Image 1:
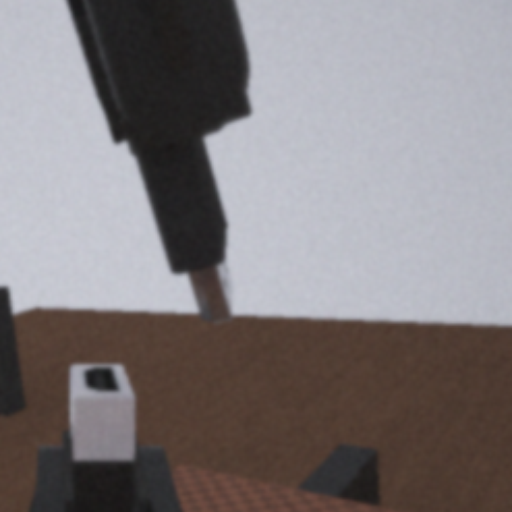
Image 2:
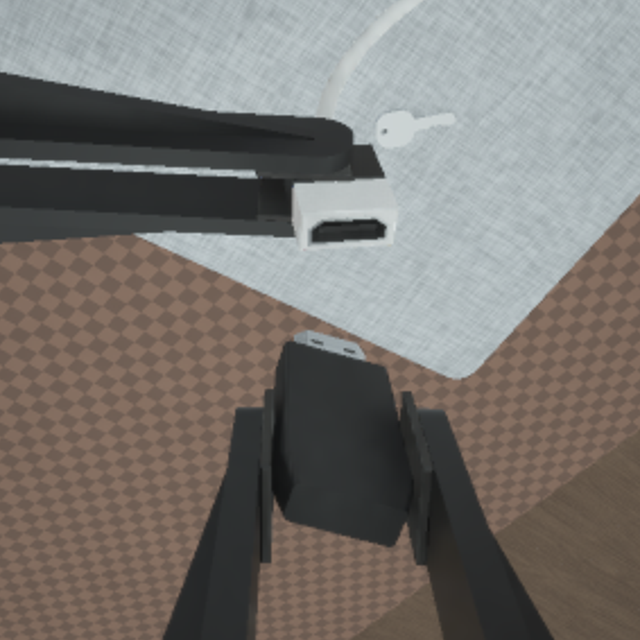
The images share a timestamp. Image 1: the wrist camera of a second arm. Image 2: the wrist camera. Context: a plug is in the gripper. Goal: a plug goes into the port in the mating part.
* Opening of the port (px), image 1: (100, 378)
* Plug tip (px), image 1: (218, 304)
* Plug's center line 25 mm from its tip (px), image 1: (171, 144)
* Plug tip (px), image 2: (328, 346)
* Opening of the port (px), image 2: (348, 230)
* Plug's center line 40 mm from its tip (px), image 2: (342, 483)
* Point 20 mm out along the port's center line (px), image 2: (372, 303)
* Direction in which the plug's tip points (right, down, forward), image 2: [0.02, -0.31, 0.95]
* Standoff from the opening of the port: 13.0 mm
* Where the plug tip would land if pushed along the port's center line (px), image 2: (317, 299)
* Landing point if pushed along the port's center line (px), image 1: (214, 388)

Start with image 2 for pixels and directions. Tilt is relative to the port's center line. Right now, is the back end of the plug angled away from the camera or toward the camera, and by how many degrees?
Toward the camera, 20.9 degrees

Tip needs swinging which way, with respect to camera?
Toward the camera.

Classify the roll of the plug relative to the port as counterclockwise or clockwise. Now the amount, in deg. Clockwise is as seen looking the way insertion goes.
Clockwise, 16.5°

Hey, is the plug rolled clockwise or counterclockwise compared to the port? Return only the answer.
Clockwise

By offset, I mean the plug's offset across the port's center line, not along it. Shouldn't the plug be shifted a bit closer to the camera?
Yes

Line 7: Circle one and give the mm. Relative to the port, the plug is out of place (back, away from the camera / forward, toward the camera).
Back, away from the camera, 15.3 mm

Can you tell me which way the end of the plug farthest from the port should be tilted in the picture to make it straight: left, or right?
Right

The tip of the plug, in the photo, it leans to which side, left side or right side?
right
